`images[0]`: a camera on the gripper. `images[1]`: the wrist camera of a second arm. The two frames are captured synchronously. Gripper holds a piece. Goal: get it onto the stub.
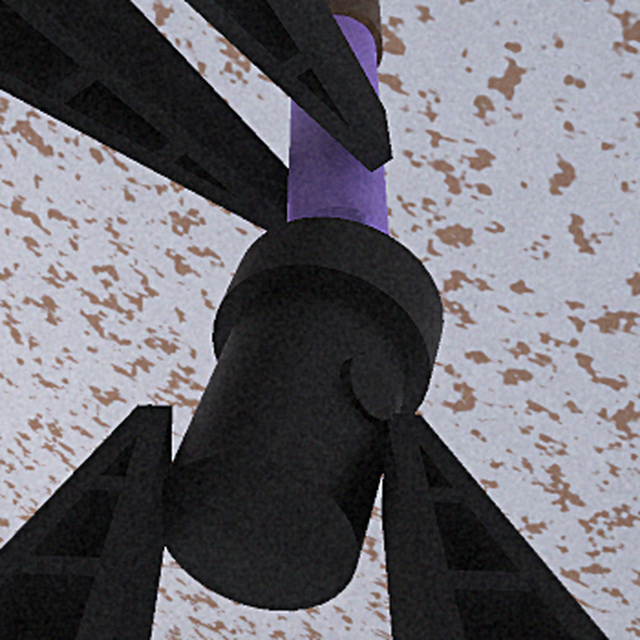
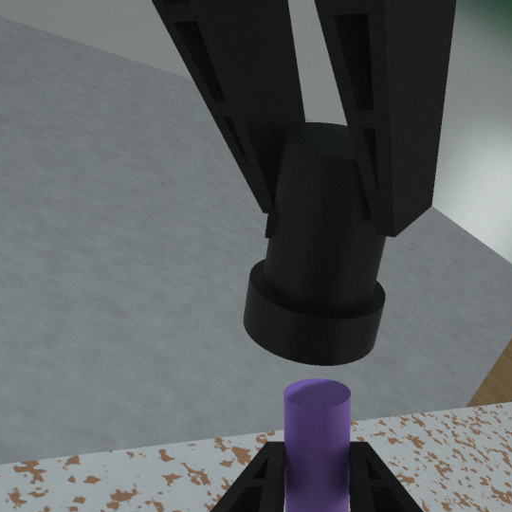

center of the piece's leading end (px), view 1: (338, 304)
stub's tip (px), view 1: (338, 249)
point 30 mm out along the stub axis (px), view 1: (341, 438)
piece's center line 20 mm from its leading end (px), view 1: (291, 433)
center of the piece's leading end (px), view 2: (309, 329)
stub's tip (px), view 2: (317, 392)
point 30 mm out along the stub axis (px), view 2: (317, 226)
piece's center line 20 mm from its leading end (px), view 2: (330, 220)
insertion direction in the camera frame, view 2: [0.00, 0.95, 0.30]
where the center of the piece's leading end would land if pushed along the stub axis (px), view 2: (309, 397)
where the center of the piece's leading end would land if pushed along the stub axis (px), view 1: (336, 232)

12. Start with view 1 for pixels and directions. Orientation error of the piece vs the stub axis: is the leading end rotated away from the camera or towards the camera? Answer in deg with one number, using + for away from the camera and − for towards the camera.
1

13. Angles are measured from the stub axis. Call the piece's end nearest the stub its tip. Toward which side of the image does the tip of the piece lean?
Right

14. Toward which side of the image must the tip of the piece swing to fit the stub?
Left

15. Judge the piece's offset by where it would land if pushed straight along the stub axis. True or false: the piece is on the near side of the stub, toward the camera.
True

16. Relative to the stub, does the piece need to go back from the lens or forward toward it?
Back from the lens, 2.3 mm.

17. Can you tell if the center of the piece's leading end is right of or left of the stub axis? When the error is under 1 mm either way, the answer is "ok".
ok
